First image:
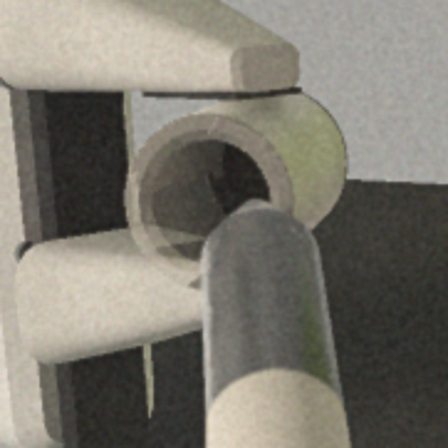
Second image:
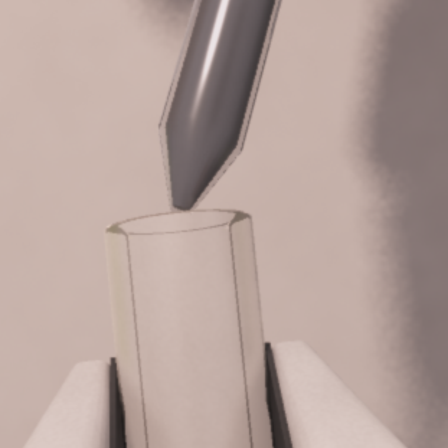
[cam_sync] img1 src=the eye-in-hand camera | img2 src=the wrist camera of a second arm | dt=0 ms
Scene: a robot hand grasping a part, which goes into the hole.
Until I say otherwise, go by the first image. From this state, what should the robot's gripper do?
Swing the part's tail end 14.0° to the left and 19.0° toward the top of the picture, pivoting on its tip. Move the part 0.8 cm to the left. Then push it straight in.
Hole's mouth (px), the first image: (208, 204)
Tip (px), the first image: (255, 211)
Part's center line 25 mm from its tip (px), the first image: (264, 300)
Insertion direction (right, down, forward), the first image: [0.21, -0.34, 0.92]
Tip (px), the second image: (180, 210)
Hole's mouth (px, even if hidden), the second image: (177, 222)
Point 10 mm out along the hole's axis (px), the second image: (172, 167)
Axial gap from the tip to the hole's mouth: 0.3 cm
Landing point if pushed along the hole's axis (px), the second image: (182, 228)
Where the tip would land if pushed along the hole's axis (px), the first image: (260, 208)
